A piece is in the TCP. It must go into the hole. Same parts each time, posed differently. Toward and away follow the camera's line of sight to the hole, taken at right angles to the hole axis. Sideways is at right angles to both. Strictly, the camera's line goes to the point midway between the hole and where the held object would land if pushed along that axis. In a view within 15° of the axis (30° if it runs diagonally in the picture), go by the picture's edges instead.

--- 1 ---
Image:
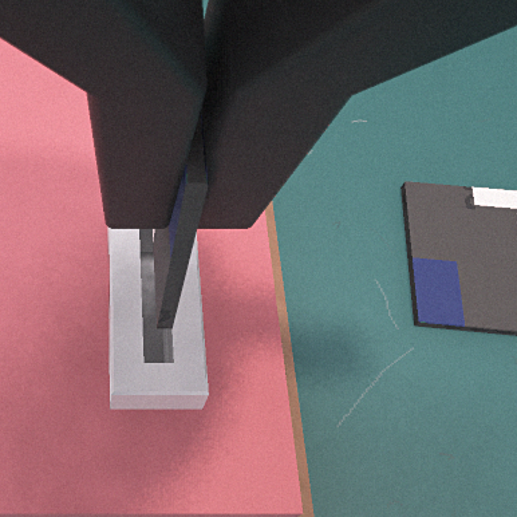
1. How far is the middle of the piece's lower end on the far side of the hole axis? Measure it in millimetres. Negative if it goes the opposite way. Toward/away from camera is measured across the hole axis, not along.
0.0

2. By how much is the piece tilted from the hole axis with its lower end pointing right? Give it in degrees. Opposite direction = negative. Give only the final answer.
0.0

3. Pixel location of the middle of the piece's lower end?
(160, 251)

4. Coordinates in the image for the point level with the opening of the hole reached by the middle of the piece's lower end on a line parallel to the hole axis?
(155, 282)

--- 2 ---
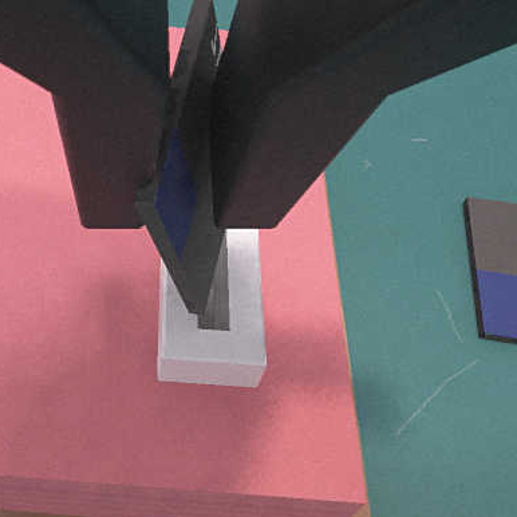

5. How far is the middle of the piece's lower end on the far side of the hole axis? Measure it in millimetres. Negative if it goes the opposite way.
0.2

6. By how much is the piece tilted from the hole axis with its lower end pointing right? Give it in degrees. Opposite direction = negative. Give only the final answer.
13.3

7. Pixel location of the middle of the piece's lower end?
(216, 235)

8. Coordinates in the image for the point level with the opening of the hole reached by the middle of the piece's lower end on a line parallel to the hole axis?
(212, 251)

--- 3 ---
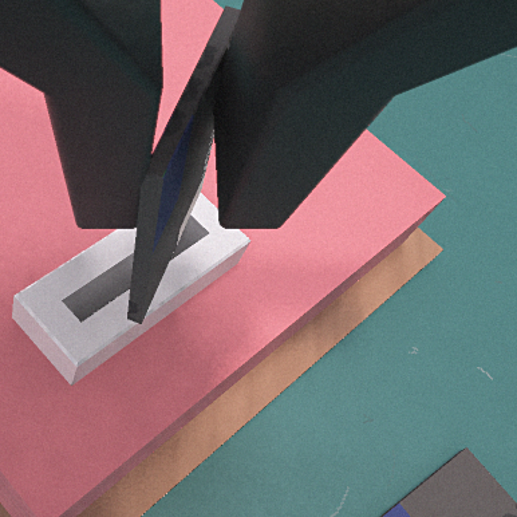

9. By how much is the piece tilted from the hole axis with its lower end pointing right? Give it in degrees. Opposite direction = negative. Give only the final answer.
6.5

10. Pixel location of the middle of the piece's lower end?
(166, 251)

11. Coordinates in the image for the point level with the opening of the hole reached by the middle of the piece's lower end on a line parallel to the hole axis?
(157, 272)
